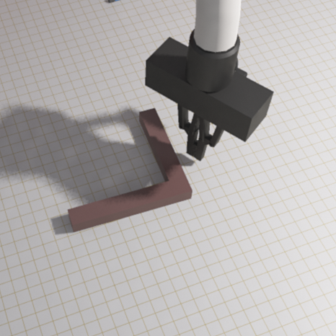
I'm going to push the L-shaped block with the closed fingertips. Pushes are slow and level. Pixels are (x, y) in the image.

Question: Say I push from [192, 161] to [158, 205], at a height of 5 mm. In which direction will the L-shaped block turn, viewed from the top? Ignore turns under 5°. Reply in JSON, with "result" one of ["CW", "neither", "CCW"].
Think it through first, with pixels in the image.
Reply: In the image, it goes mostly down.
The center of mass is at [144, 178].
The push's line passes right of the center of mass.
Pushing down, right of the center of mass, turns it clockwise.
Answer: {"result": "CW"}
